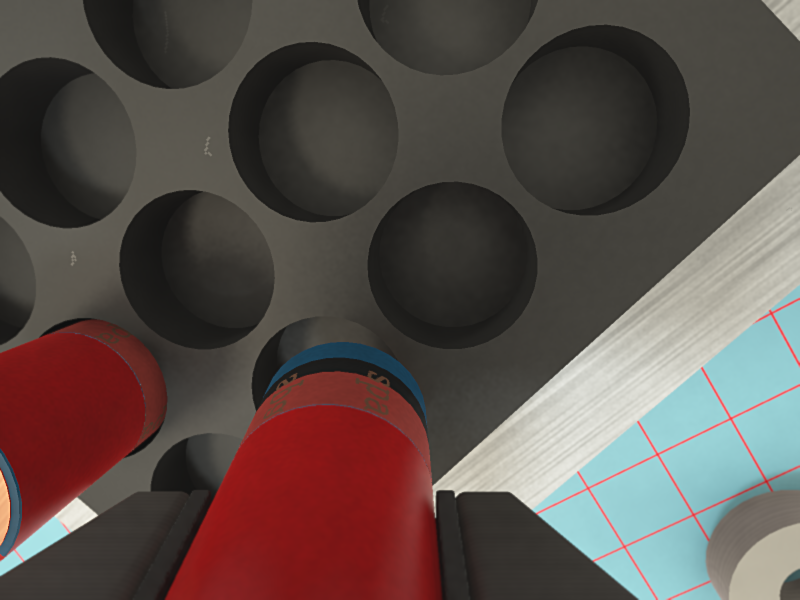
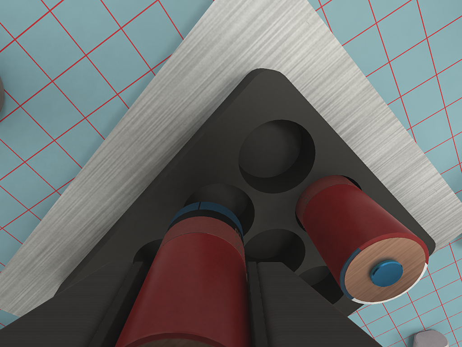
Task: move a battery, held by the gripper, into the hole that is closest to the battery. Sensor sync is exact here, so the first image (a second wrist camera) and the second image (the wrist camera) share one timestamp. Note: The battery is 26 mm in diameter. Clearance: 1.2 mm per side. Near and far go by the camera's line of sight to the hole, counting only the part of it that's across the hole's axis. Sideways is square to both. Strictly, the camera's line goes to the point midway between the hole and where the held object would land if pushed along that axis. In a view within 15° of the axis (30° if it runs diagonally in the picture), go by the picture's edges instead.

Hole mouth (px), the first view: (328, 392)
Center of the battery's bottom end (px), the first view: (344, 416)
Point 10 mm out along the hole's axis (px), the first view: (314, 415)
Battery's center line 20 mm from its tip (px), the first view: (330, 495)
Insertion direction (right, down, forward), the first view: [0.10, -0.21, 0.97]
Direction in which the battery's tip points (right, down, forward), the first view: [0.00, -0.31, 0.95]
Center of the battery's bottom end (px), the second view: (205, 235)
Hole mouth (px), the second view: (218, 216)
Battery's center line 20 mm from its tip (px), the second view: (199, 273)
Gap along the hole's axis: 10.8 mm
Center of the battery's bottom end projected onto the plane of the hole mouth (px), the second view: (205, 218)
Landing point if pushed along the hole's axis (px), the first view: (356, 391)
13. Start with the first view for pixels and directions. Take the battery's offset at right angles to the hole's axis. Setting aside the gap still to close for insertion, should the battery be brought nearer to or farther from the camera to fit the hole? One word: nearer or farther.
farther
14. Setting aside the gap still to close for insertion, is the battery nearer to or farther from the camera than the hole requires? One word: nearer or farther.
nearer
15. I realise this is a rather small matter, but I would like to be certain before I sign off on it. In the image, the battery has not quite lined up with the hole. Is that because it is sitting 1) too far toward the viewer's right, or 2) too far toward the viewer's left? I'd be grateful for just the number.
1
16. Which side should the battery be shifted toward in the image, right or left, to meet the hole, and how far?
Left, 4.4 mm
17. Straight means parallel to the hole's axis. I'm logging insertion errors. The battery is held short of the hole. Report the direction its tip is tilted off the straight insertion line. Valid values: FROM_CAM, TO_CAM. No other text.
TO_CAM
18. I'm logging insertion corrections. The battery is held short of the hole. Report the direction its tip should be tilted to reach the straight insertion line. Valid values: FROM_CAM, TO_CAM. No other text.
FROM_CAM
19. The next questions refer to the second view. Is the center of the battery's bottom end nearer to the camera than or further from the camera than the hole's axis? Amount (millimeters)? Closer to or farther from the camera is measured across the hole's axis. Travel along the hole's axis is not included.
Further, 0.4 mm
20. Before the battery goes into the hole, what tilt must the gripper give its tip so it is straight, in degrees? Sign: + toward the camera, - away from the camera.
+6°
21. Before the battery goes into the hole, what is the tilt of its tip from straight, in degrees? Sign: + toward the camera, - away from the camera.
-6°
